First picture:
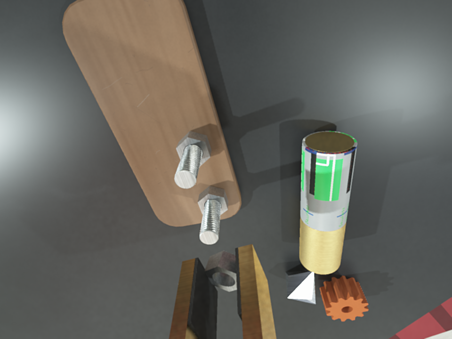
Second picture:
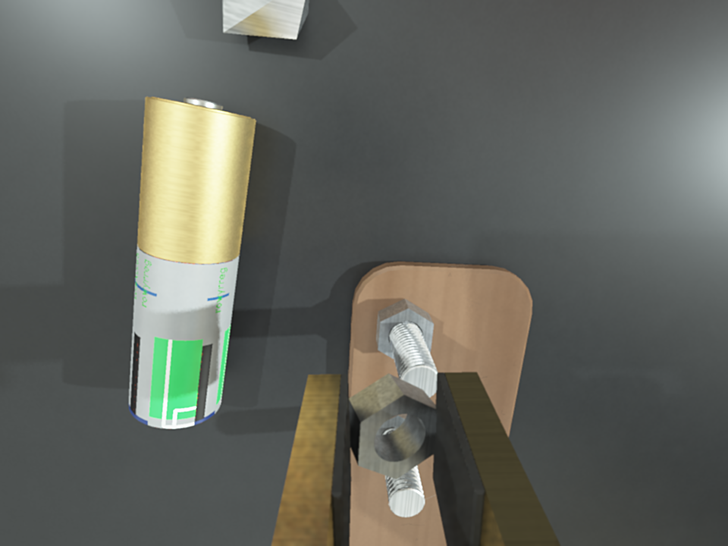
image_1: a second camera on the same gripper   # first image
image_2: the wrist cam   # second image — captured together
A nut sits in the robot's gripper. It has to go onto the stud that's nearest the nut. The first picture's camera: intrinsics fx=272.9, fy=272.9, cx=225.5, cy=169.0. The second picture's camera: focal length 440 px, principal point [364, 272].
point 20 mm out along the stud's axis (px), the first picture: [203, 280]
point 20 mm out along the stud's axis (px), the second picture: [443, 455]
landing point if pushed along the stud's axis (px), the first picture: [229, 238]
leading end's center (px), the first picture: [228, 263]
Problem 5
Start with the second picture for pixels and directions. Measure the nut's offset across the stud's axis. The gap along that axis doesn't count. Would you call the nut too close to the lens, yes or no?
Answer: Yes
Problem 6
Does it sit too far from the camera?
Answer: No.
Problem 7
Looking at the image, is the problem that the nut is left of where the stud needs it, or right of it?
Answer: It's left of it.
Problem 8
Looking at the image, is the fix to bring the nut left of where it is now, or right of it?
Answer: The fix is to bring it right.
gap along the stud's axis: 12.5 mm
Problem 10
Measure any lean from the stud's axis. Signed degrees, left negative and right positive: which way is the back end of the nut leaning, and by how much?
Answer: +14.4°
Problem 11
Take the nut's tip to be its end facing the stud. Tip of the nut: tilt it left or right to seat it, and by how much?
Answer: Right by 14.4°
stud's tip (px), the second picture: [420, 383]
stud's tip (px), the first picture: [208, 238]
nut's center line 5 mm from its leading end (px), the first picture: [225, 275]
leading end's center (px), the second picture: [384, 412]
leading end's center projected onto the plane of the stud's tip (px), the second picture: [378, 373]
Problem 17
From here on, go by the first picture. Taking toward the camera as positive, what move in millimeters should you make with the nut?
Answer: -0.9 mm
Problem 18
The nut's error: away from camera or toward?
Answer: Toward the camera.
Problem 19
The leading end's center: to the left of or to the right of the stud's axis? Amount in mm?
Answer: 8.5 mm right
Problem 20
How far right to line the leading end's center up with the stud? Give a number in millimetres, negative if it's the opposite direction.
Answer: -8.5
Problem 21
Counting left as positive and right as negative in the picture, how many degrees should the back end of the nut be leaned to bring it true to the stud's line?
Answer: -13.0°
